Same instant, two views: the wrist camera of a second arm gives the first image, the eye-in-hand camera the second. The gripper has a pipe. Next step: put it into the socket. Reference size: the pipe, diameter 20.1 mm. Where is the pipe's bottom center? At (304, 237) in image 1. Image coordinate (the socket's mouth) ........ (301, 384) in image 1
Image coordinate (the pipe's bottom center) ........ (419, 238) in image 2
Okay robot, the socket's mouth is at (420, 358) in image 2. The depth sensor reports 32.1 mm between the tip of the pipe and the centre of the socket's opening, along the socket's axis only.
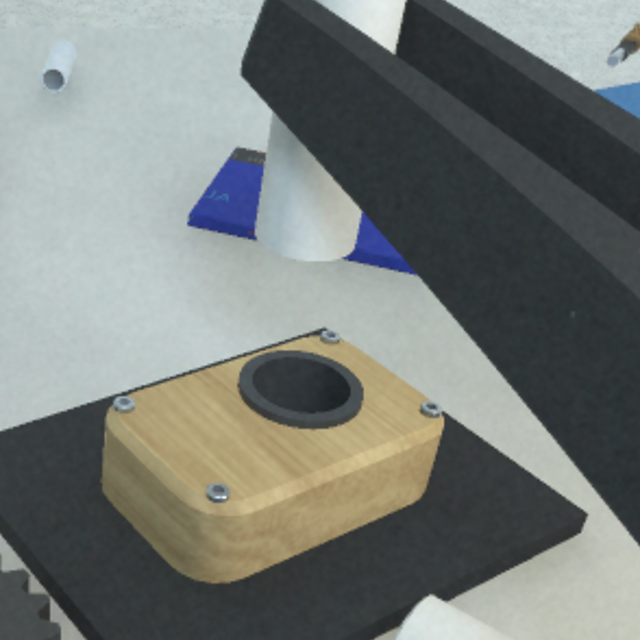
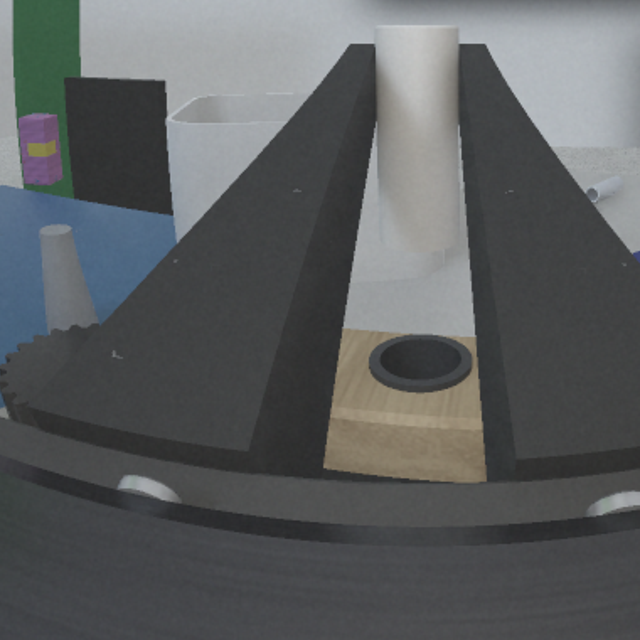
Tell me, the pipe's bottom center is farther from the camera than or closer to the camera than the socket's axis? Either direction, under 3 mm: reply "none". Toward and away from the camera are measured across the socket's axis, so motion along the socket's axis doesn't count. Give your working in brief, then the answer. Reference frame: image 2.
Image 2: bottom at (419, 238), socket at (420, 358)
Image 1: bottom at (304, 237), socket at (301, 384)
Let g be the gap along the axis, d the offset away from image 2's camera, and s the offset to the right in image 2
s ≈ 0.4 mm
In image 2 it looks 30.6 mm out along the axis: 0.85 g + 0.52 d = 30.6
In image 1 it looks -4.8 mm across the axis (right is positive): -0.82 d + 0.57 s = -4.8
Solving: g = 32.2 mm, d = 6.1 mm
So: Farther
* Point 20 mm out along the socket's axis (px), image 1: (317, 303)
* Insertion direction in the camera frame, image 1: [-0.08, 0.80, 0.59]
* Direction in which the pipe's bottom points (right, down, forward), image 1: [-0.07, 0.80, 0.59]
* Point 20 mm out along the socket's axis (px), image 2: (418, 291)
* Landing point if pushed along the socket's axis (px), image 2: (421, 346)
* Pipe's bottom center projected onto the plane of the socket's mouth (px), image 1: (281, 370)
